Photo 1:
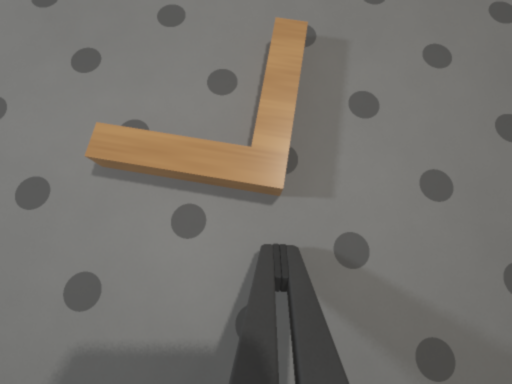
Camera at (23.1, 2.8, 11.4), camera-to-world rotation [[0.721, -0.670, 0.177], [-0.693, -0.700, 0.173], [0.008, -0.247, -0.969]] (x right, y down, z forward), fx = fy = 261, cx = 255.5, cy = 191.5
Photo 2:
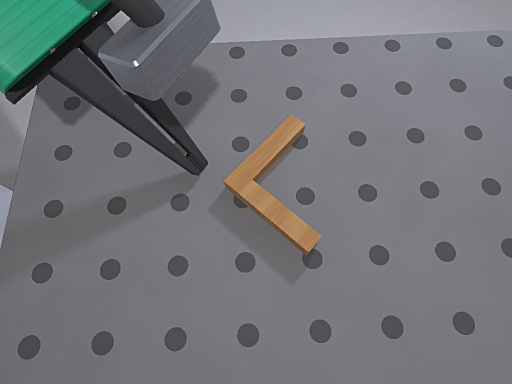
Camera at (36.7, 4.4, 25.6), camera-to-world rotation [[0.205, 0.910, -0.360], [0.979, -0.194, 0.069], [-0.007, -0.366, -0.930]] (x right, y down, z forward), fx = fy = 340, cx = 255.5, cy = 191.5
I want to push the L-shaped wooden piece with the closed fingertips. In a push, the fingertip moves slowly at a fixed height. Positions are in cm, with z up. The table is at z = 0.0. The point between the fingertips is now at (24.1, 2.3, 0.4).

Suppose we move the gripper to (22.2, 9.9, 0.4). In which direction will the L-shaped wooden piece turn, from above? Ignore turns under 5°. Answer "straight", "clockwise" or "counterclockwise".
clockwise

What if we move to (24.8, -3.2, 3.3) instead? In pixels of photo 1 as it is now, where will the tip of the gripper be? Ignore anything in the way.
(450, 379)
